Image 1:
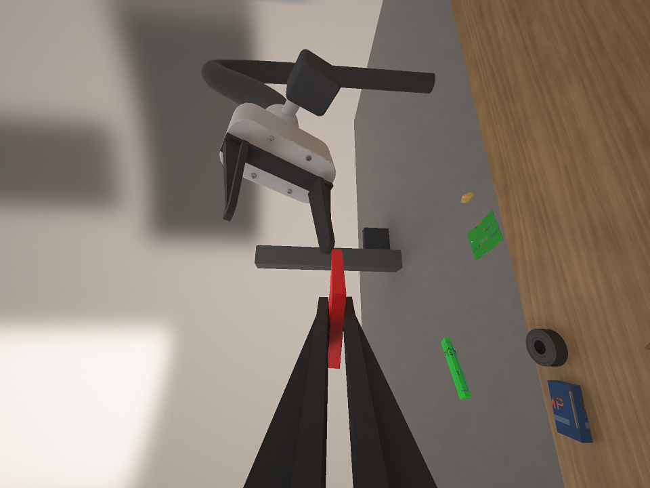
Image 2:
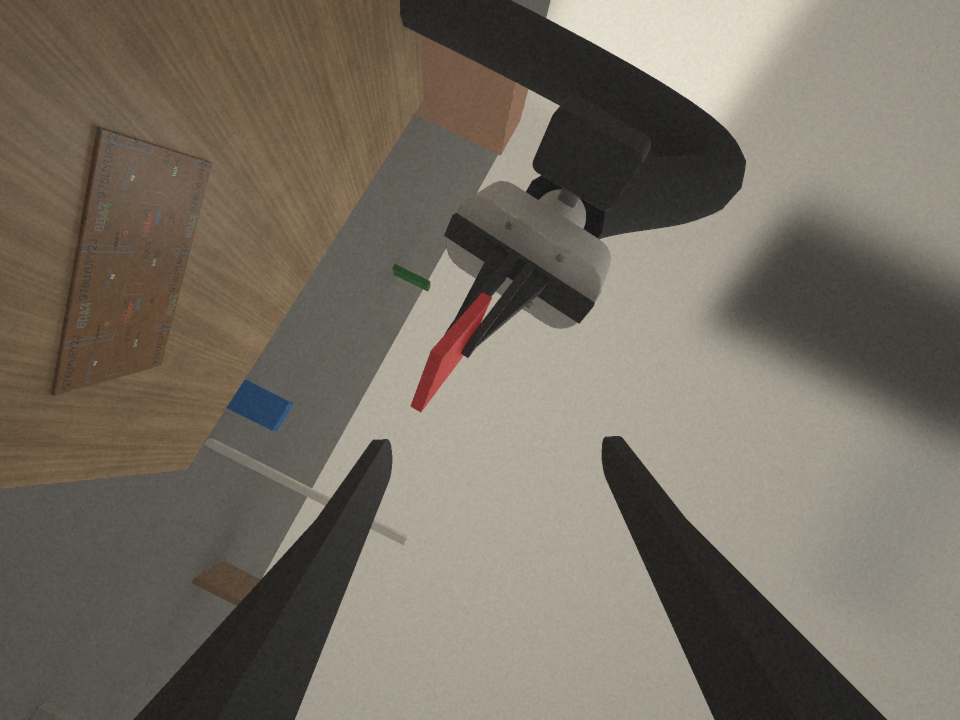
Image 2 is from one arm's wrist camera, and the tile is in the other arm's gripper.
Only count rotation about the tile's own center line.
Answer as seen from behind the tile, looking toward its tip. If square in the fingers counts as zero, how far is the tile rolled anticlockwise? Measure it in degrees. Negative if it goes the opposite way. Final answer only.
-5
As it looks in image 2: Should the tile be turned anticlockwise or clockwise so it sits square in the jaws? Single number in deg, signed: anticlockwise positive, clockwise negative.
-5
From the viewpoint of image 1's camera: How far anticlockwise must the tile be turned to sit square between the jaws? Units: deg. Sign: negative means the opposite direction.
5
